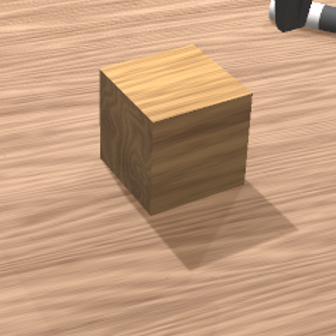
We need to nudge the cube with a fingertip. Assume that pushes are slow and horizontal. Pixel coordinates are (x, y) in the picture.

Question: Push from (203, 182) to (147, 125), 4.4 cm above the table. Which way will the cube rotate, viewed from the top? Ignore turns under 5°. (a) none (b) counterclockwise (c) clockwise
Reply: c
